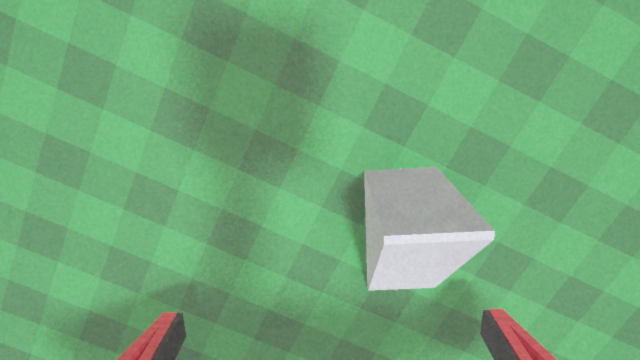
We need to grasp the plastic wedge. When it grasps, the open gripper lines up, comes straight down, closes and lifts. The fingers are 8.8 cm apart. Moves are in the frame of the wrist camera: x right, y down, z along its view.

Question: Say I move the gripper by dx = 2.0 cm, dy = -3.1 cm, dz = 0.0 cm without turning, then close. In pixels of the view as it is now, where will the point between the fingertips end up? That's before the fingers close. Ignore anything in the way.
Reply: (398, 217)

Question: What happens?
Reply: It's held firmly, and lifts cleanly.
